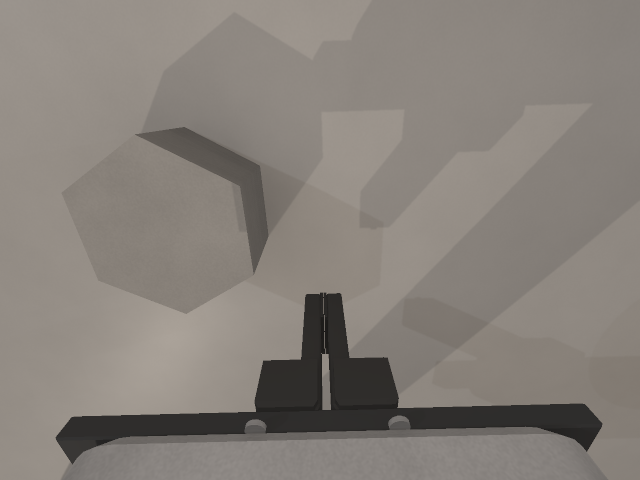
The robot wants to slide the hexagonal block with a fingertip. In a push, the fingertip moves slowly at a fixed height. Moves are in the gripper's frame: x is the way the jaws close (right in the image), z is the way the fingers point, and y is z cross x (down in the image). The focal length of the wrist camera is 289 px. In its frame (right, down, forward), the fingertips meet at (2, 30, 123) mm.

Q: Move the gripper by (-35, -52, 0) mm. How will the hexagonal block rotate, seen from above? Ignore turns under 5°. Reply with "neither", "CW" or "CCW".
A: CCW

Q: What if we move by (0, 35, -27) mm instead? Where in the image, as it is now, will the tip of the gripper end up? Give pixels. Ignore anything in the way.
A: (327, 425)

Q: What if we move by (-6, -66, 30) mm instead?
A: (304, 141)

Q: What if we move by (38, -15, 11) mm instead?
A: (408, 264)
